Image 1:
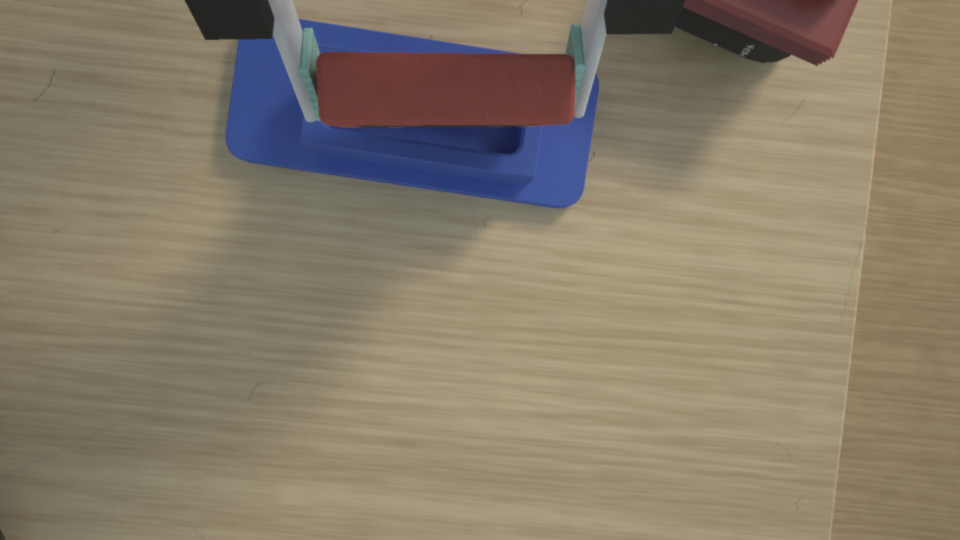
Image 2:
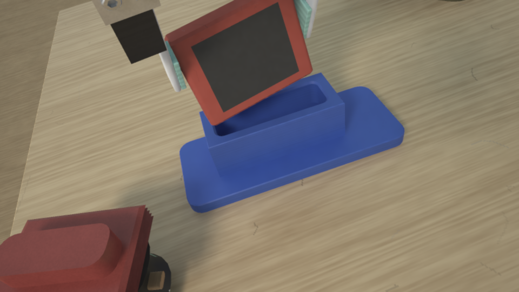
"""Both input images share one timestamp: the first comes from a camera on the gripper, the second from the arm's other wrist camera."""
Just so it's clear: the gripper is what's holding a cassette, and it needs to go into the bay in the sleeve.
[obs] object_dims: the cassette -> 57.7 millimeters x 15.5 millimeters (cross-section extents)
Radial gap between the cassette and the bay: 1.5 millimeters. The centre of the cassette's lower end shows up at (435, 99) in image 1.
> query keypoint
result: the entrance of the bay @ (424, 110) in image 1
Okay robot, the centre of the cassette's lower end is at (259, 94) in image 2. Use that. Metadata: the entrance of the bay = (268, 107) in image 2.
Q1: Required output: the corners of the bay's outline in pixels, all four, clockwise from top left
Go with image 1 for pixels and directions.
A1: (329, 65), (527, 95), (518, 155), (321, 125)
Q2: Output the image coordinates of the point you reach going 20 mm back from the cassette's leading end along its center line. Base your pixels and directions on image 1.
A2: (441, 95)
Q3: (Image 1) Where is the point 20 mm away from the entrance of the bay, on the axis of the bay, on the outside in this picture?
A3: (421, 95)
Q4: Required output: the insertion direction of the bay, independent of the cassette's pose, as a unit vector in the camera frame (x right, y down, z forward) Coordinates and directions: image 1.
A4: [-0.03, -0.03, 1.00]
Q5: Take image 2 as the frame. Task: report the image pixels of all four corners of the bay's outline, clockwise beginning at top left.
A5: (211, 114), (315, 80), (328, 99), (217, 136)
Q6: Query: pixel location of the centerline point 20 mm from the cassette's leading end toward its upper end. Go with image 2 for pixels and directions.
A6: (245, 59)
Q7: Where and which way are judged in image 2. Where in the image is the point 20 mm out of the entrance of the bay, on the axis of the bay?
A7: (262, 76)
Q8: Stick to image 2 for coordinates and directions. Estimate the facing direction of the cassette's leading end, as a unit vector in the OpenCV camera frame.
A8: [0.34, 0.73, 0.59]
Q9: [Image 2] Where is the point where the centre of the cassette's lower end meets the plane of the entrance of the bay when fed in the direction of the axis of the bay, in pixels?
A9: (263, 111)
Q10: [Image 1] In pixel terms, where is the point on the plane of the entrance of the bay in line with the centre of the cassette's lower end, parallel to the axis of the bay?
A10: (436, 108)
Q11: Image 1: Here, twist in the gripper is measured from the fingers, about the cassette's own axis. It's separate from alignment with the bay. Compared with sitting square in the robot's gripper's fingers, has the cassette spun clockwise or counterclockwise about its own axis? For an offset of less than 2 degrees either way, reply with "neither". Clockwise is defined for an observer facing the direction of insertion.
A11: neither
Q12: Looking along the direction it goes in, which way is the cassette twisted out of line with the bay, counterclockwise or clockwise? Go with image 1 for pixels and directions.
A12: It's twisted 9° counterclockwise out of line.
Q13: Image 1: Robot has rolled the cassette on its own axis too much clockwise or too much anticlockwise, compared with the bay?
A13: anticlockwise
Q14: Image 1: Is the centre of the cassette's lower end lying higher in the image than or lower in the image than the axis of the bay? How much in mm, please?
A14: 0.9 mm higher
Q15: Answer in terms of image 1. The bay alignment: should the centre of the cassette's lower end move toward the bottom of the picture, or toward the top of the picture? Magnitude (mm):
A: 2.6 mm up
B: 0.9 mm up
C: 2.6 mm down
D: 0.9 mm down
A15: D
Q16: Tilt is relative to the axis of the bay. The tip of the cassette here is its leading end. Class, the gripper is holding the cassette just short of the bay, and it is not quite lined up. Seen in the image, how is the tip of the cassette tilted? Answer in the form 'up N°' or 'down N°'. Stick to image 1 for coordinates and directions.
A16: up 10°
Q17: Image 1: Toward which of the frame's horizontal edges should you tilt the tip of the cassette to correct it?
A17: Toward the bottom edge
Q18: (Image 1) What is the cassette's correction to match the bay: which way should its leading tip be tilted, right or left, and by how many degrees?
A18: Right, 6 degrees
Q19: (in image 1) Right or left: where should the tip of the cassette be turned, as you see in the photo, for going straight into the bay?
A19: right
